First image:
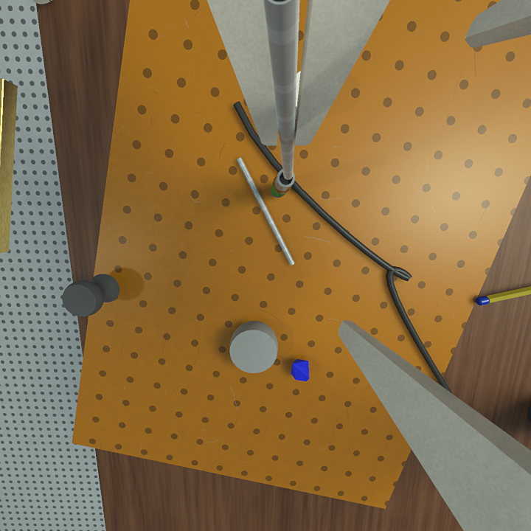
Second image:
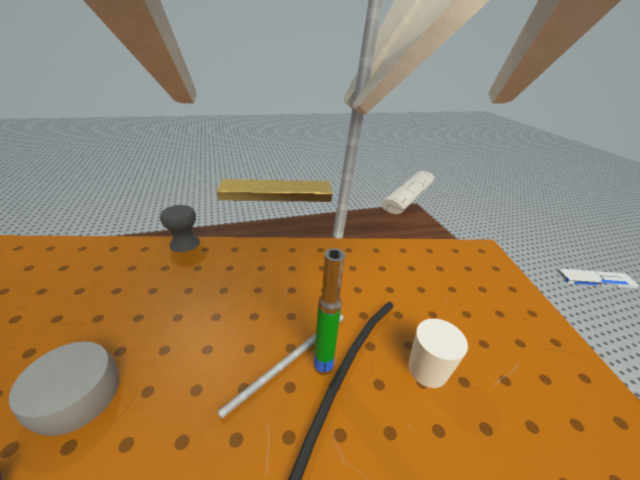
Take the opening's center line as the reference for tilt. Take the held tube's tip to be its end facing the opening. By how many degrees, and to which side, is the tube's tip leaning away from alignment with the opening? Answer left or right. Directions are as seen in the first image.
5 degrees, right
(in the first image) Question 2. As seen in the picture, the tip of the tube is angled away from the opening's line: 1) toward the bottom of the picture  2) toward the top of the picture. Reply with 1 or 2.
1
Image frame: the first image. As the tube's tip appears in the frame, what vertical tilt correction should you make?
Tip tilted up
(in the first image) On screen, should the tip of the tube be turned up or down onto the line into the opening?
up
